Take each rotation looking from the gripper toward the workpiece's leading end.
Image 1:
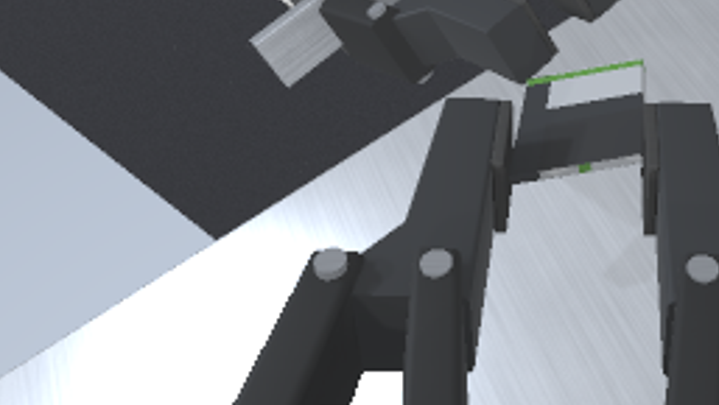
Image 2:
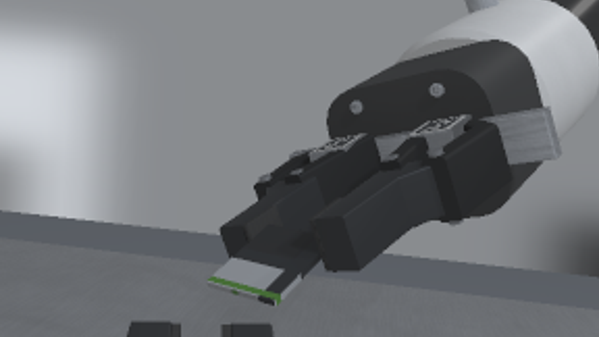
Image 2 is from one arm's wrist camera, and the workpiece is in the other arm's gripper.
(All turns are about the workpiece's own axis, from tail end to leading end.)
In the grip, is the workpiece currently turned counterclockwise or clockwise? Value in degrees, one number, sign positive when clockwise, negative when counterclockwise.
-14
